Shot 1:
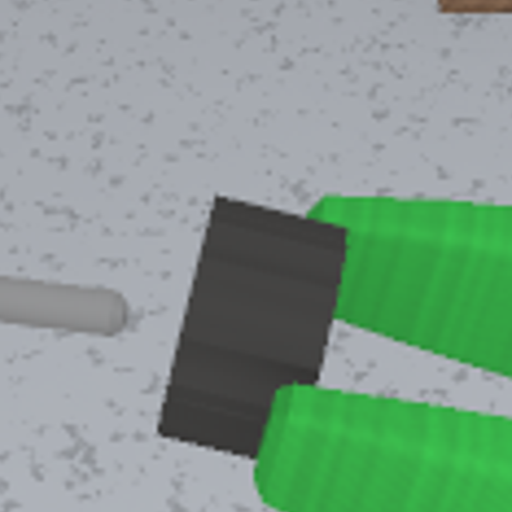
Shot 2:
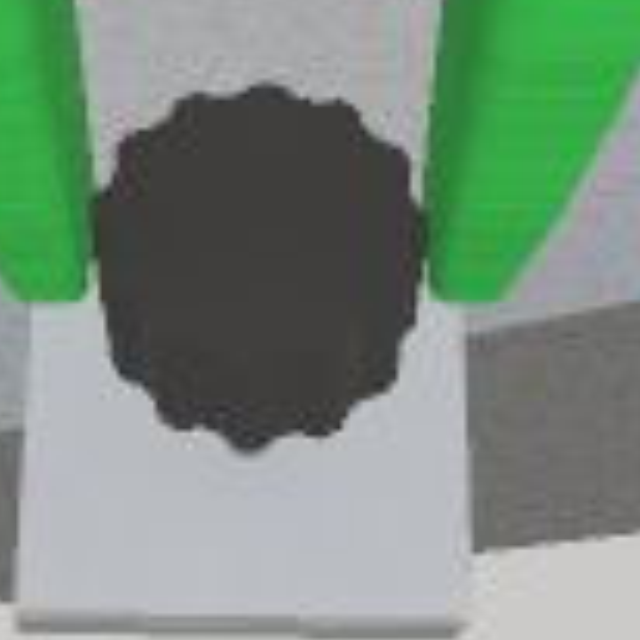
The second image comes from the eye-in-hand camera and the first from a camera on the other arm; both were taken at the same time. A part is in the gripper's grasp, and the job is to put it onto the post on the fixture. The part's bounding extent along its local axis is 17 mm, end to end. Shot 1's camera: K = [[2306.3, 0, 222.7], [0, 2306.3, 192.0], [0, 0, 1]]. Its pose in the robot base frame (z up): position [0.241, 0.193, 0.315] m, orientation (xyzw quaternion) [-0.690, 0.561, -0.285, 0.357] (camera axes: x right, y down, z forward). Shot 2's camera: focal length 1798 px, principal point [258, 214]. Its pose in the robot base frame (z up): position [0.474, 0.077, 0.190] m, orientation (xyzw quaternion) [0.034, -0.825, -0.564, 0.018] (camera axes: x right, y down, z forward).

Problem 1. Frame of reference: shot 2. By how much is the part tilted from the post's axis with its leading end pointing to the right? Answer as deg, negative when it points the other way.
7
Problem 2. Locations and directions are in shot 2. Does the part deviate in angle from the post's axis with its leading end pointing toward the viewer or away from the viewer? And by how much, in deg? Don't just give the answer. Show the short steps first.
Leading end at [258, 309]
10 mm back along its center line: [258, 256]
If it were straight, that would be at [266, 277]
The difference has a component of 18.5 px away from the viewer
At about 9.85 px/mm, that's 18.5 / 9.85 = 1.9 mm
Its tail end leans asin(1.9 / 10) = 11° that way, so its leading end points toward the viewer
Final answer: 11° toward
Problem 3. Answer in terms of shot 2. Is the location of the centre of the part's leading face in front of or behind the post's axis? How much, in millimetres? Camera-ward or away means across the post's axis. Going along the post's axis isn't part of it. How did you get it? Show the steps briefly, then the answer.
Shot 2: leading end at [258, 309], post at [276, 338]
Shot 1: leading end at [185, 314], post at [125, 315]
Let g be the gap along the axis, d the offset away from shot 2's camera, and s the offset to the right in shot 2
s ≈ -2.5 mm
In shot 2 it looks 2.3 mm out along the axis: 0.31 g + 0.95 d + 0.02 s = 2.3
In shot 1 it looks 7.4 mm out along the axis: 0.98 g + 0.09 d - 0.19 s = 7.4
Solving: g = 7.1 mm, d = 0.2 mm
Final answer: 0.2 mm behind
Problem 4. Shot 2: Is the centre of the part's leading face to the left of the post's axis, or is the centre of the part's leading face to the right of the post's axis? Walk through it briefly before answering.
Leading end at [258, 309], post at [276, 338]
Gap along the axis ≈ 7.1 mm
Pushed straight on, it lands at [253, 331]
Its miss has a component of 24.7 px to the left
Scale that way ≈ 9.7 px/mm
Offset = 24.7 / 9.7 = 2.5 mm
Final answer: Left
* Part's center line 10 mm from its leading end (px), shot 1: [262, 333]
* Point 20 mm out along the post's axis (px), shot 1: [282, 335]
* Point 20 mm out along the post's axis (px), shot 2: [295, 275]
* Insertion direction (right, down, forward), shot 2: [-0.08, 0.36, 0.93]
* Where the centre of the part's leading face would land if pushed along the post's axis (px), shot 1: [130, 307]
